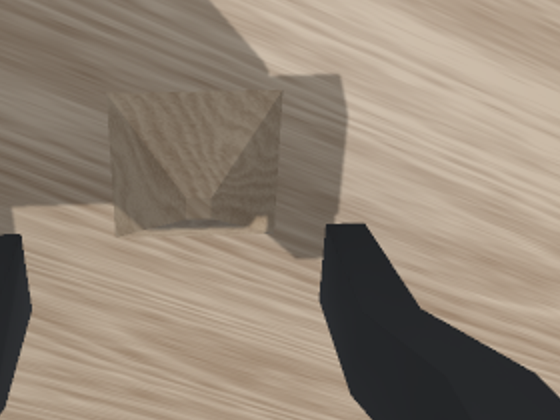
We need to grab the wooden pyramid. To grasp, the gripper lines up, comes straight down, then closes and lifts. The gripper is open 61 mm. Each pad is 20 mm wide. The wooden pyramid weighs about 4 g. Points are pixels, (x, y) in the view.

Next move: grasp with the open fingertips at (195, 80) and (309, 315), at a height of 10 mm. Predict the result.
It slips out of the fingers as they lift.
